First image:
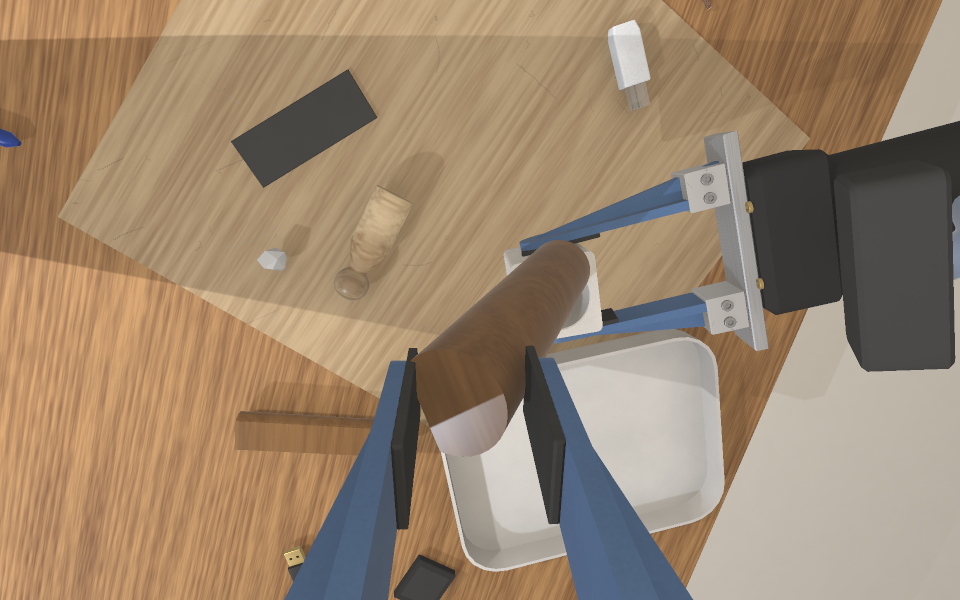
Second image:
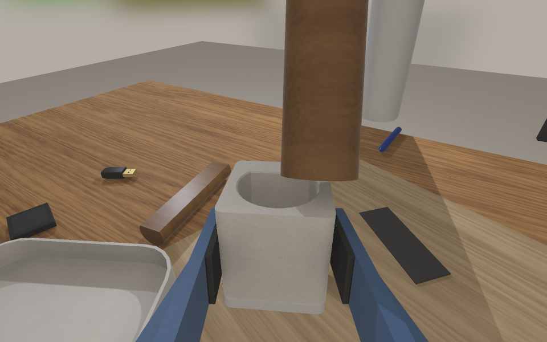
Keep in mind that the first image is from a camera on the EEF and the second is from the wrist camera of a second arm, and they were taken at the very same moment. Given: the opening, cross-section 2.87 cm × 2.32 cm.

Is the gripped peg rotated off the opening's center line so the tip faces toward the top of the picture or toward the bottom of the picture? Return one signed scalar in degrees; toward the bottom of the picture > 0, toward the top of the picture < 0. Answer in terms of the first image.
-3.9
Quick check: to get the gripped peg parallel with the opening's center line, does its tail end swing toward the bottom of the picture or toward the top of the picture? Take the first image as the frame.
up
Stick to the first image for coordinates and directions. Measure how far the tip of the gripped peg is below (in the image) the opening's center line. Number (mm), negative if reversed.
-13.7
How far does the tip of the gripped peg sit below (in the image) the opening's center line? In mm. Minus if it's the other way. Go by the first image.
-13.7
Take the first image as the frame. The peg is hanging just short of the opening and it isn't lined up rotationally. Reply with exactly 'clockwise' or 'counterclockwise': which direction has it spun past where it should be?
counterclockwise
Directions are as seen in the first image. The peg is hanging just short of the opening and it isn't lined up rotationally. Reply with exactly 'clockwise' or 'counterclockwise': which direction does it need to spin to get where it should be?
clockwise
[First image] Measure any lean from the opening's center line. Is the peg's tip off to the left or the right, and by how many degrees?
The right, 21.5°
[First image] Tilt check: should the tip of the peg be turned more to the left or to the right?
left
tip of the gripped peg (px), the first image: (559, 269)
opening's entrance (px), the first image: (557, 298)
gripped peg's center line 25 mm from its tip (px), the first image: (546, 286)
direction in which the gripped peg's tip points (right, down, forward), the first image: [0.34, -0.30, 0.89]
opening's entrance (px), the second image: (278, 184)
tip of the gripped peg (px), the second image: (318, 176)
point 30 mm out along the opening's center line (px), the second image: (279, 97)
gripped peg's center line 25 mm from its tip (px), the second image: (322, 100)
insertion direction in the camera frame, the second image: [0.00, 0.89, 0.45]
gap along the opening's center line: 4.7 mm
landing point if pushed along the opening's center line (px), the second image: (317, 188)
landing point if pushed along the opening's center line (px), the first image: (557, 267)
